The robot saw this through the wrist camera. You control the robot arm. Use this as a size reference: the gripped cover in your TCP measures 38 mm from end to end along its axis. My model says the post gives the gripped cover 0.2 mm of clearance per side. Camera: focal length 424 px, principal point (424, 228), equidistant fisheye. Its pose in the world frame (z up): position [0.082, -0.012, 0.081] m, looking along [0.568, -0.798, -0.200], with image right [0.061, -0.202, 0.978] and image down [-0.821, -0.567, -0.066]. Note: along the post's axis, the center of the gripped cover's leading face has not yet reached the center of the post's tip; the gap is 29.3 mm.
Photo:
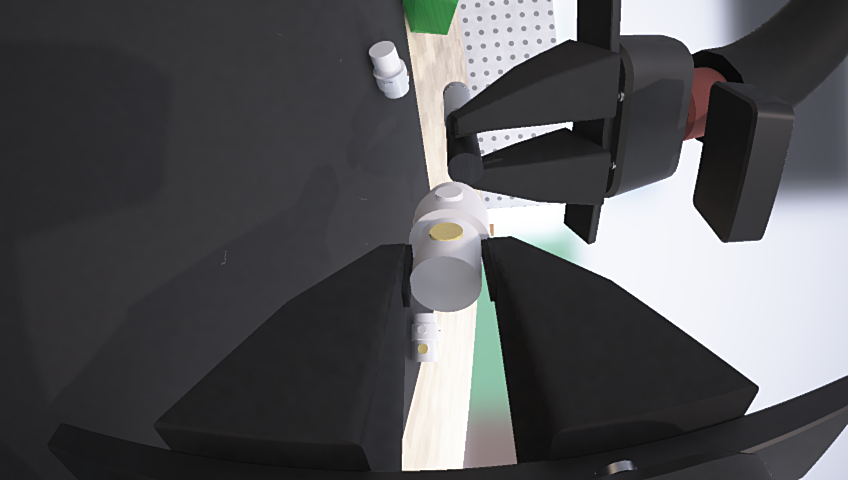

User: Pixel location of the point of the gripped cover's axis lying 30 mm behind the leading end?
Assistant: (447, 266)

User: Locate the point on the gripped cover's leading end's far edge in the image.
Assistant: (455, 232)

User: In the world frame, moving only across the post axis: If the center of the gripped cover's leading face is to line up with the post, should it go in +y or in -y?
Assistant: -y

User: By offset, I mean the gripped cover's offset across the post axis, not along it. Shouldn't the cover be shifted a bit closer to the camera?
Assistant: No

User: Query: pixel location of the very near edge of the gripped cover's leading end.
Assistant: (450, 181)

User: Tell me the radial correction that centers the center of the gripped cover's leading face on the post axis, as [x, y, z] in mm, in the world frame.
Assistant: [-0.4, -2.6, 5.0]

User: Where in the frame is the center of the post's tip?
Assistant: (465, 169)

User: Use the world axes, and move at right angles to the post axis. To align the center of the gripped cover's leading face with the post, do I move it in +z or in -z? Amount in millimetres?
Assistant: +z, 5.0 mm

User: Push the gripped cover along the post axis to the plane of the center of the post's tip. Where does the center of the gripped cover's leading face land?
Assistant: (451, 165)

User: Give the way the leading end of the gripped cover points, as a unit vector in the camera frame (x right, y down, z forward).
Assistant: [0.10, -0.52, 0.85]

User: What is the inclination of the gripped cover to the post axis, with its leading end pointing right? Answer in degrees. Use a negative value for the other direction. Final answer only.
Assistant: 3.8

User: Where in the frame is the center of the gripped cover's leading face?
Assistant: (453, 207)

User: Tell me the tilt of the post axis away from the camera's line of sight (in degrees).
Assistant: 27.4°

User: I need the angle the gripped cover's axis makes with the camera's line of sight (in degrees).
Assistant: 28.9°

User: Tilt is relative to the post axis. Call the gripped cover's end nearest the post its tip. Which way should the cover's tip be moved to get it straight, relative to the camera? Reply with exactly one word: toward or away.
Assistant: toward

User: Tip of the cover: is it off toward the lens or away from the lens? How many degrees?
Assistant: Away from the lens, 3.8°

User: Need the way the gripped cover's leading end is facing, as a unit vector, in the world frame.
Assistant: [0.92, -0.40, -0.03]

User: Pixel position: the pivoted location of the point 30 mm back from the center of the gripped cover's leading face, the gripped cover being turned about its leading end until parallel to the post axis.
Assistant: (456, 271)
